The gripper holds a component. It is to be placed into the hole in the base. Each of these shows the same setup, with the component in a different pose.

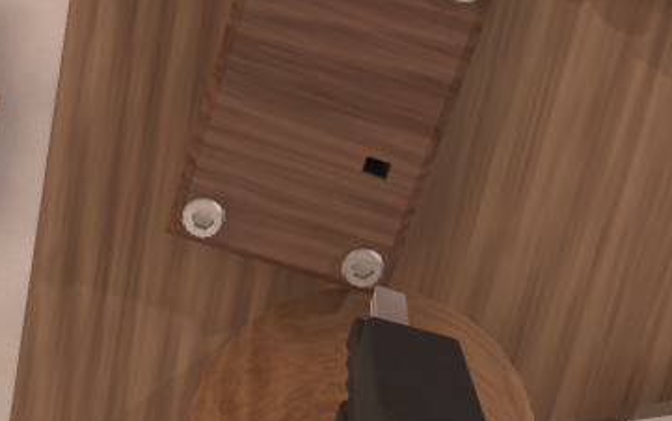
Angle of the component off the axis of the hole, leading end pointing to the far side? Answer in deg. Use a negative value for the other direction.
0
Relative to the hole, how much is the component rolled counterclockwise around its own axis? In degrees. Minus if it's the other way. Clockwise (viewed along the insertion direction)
0
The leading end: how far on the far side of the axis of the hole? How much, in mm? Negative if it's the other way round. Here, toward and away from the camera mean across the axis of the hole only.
0.0
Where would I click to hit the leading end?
[387, 297]
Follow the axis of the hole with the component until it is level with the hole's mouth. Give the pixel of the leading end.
[376, 167]

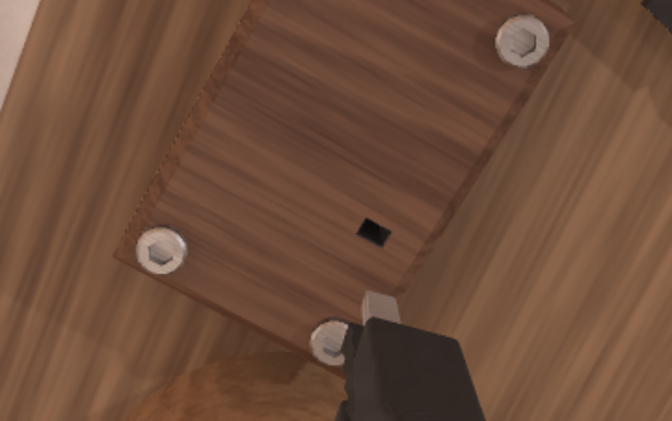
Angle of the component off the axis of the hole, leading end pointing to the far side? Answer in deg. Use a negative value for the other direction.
+1
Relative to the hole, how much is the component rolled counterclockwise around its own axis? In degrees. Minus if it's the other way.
+14
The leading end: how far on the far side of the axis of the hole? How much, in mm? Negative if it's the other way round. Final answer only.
+0.1
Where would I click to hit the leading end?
[378, 302]
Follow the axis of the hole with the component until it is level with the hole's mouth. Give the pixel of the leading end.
[373, 233]

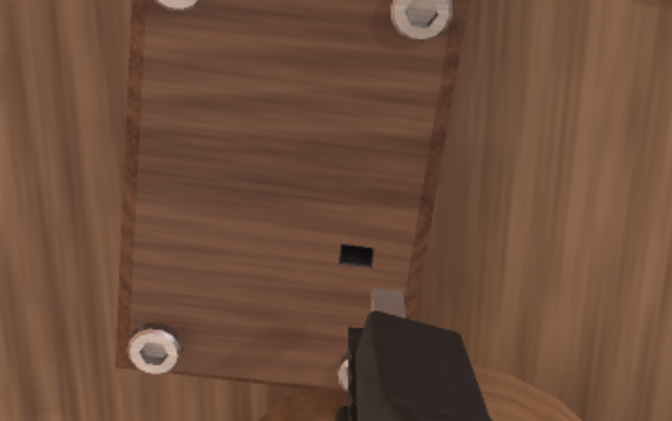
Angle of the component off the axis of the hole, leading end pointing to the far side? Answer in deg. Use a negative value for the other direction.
+9
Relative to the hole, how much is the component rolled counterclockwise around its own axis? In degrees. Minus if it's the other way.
+5
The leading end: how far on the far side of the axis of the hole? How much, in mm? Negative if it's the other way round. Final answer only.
+0.6
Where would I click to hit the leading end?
[386, 297]
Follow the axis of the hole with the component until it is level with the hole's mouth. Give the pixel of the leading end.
[386, 260]

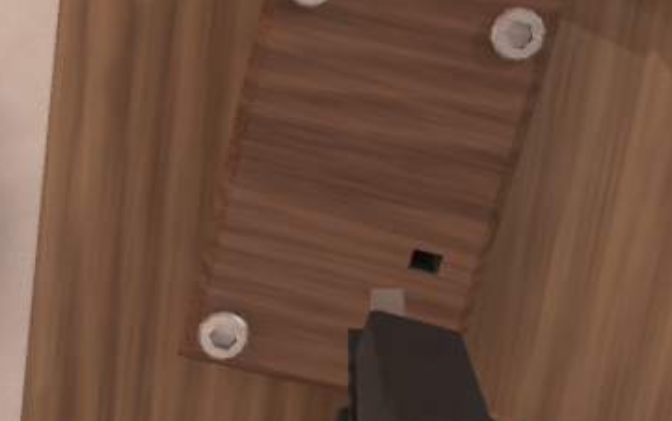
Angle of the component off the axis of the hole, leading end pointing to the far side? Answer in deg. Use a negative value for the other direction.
-4
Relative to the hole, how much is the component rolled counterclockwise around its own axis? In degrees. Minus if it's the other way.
+14
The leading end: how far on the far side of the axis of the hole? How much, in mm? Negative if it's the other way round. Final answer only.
-3.3
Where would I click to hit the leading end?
[386, 297]
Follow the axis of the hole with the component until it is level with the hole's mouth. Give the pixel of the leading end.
[377, 250]
